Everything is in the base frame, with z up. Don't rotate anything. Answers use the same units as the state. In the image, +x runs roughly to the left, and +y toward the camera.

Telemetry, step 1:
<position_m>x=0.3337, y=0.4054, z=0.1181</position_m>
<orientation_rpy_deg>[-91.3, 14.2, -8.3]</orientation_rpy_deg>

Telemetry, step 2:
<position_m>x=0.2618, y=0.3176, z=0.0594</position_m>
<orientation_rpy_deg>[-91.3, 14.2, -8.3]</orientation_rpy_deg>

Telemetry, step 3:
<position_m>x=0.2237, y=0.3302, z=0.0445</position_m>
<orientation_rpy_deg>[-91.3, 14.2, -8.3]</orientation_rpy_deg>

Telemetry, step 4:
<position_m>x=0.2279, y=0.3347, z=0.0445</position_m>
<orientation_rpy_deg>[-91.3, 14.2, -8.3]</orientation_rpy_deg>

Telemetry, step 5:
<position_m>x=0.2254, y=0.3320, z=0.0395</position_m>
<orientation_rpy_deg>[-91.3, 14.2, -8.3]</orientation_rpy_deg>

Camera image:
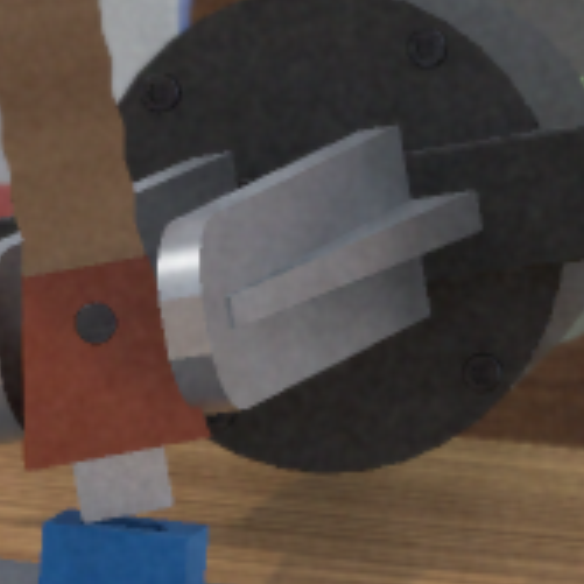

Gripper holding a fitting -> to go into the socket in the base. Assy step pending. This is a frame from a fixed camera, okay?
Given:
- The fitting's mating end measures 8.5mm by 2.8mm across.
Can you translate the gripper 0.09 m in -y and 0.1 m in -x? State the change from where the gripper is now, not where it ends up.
x=-0.1000, y=-0.0900, z=0.0000
